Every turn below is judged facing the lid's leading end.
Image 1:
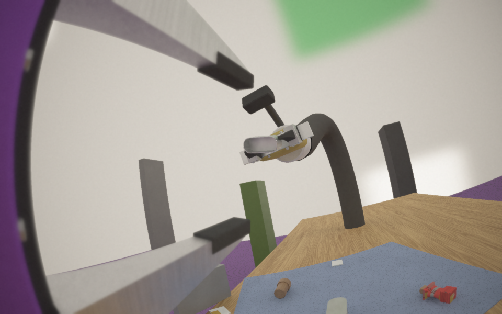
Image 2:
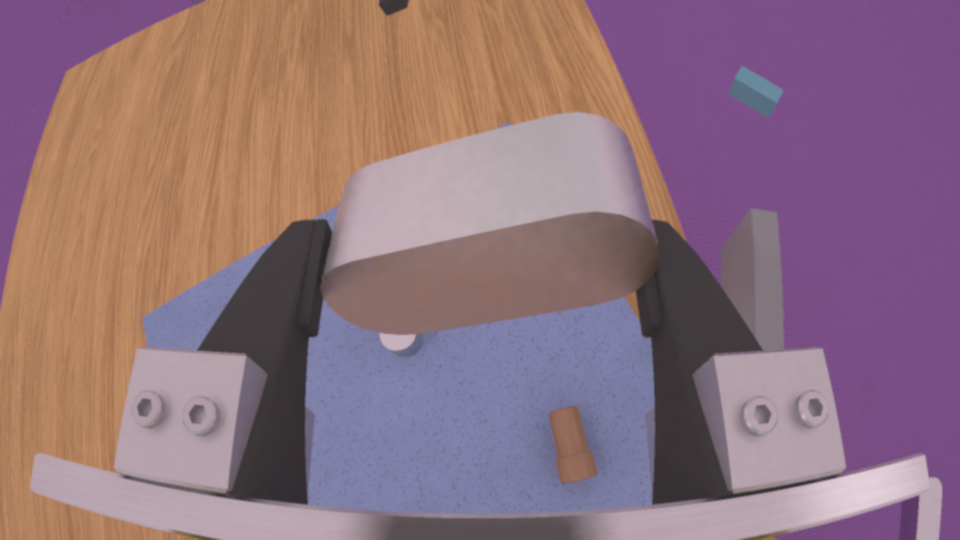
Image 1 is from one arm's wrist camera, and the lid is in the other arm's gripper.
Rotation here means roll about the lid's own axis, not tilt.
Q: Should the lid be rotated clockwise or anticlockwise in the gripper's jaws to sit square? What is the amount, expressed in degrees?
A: 19.5° anticlockwise
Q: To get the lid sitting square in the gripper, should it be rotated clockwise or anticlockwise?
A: anticlockwise
